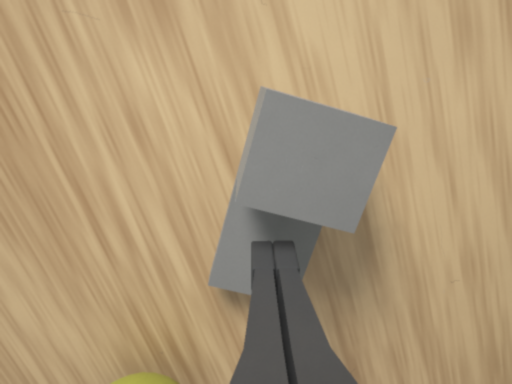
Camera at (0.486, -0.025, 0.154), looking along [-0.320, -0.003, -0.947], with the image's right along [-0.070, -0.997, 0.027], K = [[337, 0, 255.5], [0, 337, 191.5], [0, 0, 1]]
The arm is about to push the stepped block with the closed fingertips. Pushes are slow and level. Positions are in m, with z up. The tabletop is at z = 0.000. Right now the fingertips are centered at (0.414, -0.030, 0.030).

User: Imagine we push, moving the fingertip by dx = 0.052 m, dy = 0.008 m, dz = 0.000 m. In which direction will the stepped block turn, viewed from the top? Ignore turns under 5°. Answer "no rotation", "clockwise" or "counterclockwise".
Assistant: clockwise

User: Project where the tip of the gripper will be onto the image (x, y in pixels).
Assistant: (242, 135)

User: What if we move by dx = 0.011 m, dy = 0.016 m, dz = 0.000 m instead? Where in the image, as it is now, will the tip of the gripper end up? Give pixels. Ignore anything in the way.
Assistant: (230, 237)

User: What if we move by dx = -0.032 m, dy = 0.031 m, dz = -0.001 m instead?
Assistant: (207, 324)

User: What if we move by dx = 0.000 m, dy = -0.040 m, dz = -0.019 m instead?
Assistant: (353, 232)

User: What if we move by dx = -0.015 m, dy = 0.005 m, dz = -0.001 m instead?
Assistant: (262, 288)
